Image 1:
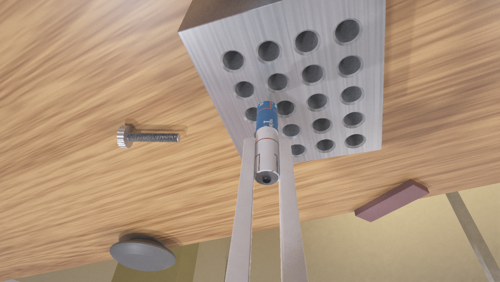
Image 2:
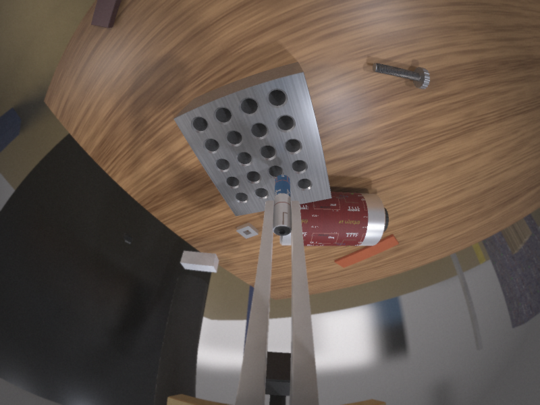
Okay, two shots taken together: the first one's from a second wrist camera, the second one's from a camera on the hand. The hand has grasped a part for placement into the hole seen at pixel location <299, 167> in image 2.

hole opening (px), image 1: [244, 90]
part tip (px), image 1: [267, 108]
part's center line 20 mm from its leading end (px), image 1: [267, 136]
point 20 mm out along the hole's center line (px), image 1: [242, 114]
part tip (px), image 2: [282, 180]
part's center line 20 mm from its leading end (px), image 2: [282, 200]
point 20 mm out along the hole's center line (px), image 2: [300, 184]
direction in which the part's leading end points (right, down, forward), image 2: [0.05, -0.72, 0.69]
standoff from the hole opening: 15 mm
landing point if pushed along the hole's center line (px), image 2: [282, 167]
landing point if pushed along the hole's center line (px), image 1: [267, 90]

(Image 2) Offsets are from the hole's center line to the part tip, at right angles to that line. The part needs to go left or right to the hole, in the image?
Right
